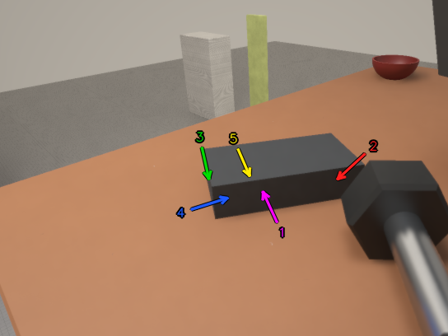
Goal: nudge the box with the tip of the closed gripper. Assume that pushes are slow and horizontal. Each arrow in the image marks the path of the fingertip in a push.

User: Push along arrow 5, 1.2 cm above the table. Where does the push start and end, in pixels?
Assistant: From (238, 149) to (249, 175)

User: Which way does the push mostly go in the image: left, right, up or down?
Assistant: down

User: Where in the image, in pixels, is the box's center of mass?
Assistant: (279, 171)

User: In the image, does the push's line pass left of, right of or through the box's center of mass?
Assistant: Left of it

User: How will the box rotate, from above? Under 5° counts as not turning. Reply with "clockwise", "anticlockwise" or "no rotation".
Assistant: anticlockwise
